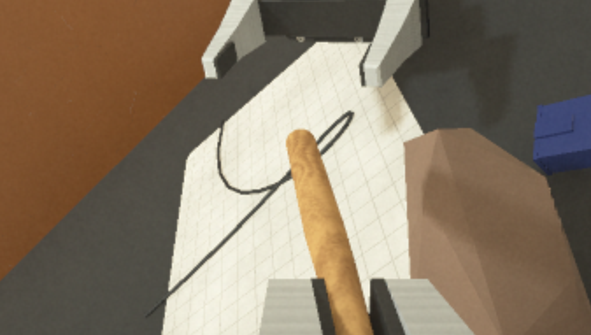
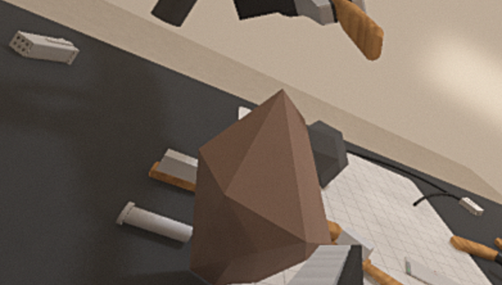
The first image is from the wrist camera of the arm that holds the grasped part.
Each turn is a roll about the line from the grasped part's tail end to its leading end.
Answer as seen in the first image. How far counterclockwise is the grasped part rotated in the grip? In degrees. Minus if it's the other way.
16.9
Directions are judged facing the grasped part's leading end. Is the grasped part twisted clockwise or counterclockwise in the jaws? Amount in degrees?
16.9° clockwise
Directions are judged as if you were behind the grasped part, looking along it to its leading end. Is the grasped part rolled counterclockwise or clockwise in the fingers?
Counterclockwise
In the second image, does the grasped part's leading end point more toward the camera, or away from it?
Toward
